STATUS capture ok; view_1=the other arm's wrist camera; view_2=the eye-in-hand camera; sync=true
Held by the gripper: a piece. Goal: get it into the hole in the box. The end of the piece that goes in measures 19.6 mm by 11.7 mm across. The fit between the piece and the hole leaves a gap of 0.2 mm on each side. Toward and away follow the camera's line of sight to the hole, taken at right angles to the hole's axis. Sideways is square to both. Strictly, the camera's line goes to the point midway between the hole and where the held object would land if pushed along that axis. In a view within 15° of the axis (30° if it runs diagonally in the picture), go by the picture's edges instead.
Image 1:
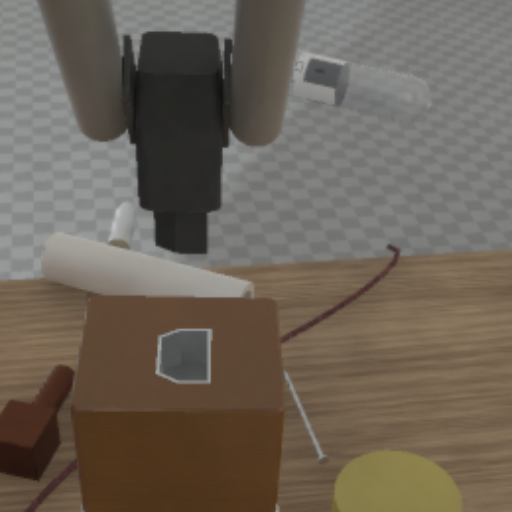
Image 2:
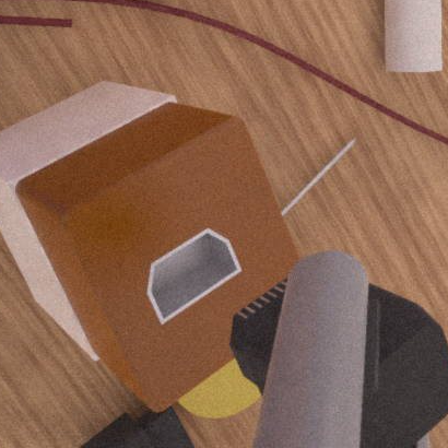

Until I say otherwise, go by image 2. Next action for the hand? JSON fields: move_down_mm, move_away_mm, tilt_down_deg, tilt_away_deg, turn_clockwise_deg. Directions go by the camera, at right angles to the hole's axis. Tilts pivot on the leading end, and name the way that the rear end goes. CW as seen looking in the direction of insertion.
{"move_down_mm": 0.1, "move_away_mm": -0.1, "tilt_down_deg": 0, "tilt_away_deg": 0, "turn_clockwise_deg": 0}

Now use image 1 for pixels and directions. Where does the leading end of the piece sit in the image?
(182, 230)

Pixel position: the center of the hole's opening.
(184, 355)

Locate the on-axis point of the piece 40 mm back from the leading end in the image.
(179, 58)

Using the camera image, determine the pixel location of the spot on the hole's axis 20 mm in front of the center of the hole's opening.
(183, 291)

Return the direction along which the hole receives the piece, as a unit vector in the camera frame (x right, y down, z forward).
[-0.06, 0.73, 0.68]

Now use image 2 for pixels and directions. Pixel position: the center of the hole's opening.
(191, 271)

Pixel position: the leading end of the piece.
(273, 319)

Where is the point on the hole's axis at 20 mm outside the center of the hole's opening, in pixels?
(231, 295)

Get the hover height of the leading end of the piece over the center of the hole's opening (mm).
37.3 mm

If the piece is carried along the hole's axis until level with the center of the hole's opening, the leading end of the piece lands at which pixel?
(192, 270)

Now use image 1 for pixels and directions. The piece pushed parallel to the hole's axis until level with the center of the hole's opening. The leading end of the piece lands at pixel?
(184, 354)
